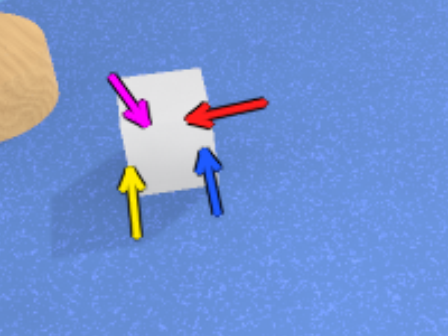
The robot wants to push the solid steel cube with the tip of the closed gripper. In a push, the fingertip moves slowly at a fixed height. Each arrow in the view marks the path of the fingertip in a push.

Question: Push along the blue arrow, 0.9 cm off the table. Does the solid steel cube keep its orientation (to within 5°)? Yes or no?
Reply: No
